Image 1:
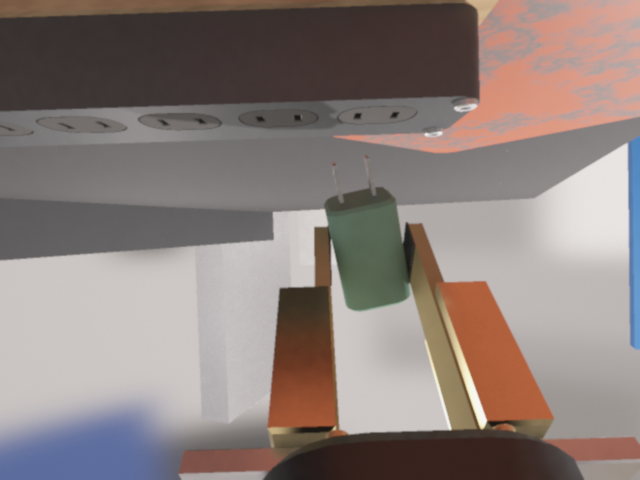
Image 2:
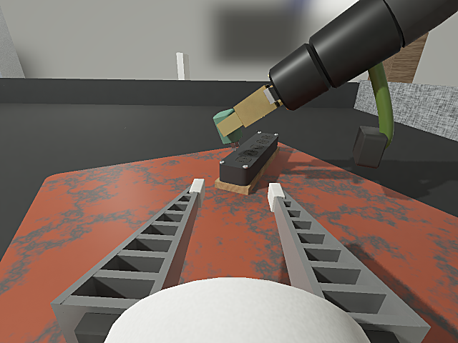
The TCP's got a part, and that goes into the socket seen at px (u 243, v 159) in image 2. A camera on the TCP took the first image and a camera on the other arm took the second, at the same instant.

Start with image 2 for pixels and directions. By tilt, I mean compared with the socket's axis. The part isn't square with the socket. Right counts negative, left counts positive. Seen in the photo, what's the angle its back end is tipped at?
21°

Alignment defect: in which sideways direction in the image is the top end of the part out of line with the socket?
Left

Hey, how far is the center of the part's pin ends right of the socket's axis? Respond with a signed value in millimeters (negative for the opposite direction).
-11

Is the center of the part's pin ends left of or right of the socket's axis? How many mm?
Left, 11 mm

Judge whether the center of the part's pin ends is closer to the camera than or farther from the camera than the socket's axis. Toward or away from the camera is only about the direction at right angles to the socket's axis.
Farther

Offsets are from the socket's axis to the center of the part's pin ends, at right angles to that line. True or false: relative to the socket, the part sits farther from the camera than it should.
True

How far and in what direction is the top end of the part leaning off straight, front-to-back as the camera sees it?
4° toward the camera

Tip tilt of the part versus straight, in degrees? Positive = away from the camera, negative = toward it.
+4°
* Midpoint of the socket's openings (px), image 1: (376, 115)
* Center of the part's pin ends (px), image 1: (350, 159)
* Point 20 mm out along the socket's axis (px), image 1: (378, 174)
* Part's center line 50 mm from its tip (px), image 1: (372, 277)
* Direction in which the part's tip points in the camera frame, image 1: [-0.21, -0.92, -0.33]
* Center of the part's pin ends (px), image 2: (236, 148)
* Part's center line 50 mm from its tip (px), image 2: (225, 118)
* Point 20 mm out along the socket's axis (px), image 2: (244, 146)
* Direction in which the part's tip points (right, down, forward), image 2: [0.34, 0.84, 0.43]
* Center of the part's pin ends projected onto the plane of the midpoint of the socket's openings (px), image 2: (236, 156)
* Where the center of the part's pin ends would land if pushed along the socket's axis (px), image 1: (349, 127)

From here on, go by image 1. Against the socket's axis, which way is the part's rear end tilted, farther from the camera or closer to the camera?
Farther

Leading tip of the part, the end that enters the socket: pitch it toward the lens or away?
Away

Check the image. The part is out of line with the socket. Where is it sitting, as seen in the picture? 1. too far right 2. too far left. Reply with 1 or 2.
2
